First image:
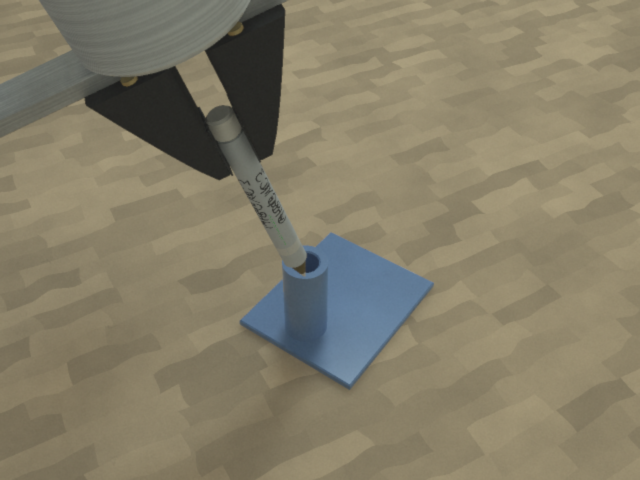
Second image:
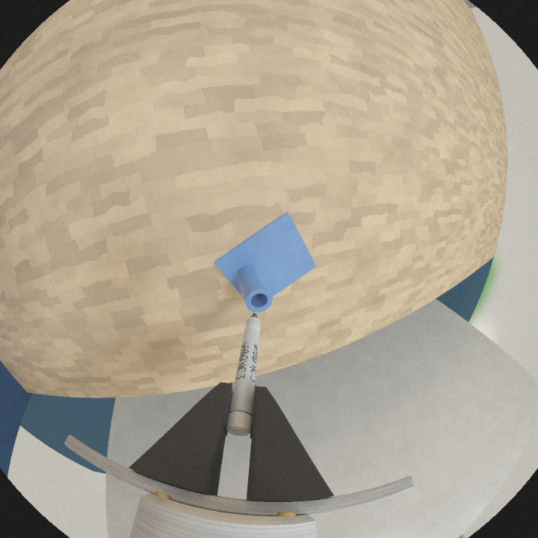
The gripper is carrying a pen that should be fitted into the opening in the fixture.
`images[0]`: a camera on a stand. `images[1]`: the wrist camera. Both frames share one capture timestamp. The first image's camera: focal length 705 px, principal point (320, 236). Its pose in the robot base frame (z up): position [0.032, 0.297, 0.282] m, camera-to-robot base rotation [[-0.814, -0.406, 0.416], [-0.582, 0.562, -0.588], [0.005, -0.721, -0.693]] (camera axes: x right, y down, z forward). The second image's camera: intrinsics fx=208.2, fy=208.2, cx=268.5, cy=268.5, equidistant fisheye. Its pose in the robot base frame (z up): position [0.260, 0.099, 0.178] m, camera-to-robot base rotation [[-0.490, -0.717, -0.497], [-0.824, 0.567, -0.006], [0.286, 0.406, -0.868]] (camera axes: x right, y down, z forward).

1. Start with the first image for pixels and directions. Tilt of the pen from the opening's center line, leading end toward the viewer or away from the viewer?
Away
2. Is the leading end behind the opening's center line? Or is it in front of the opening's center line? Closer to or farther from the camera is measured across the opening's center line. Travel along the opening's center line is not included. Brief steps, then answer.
The first image: leading end at (304, 275), opening at (305, 261)
The second image: leading end at (254, 312), opening at (259, 301)
Let g be the gap along the axis, d the offset away from the first image's camera, and s the offset to the right in the first image
s ≈ -0.4 mm
In the first image it looks -6.2 mm out along the axis: 0.7 g + 0.72 d = -6.2
In the second image it looks 6.5 mm out along the axis: 0.59 g - 0.61 d + 0.53 s = 6.5
Solving: g = 1.2 mm, d = -9.8 mm
So: In front
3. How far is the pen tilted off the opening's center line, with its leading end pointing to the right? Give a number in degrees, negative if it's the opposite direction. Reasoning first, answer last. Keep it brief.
Leading end at (304, 275)
50 mm back along its center line: (265, 201)
If it were straight, that would be at (303, 189)
The difference has a component of 38.2 px to the left
At about 2.52 px/mm, that's 38.2 / 2.52 = 15.2 mm
Its tail end leans asin(15.2 / 50) = 18° that way, so its leading end points to the right
So: 18
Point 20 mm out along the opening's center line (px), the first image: (304, 230)
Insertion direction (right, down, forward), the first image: [-0.01, 0.72, 0.69]
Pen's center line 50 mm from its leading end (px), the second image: (248, 360)
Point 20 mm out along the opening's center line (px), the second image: (266, 316)
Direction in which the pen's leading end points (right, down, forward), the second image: [0.03, -0.38, 0.92]
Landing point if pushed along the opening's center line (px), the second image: (254, 311)
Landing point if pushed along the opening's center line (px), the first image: (304, 277)
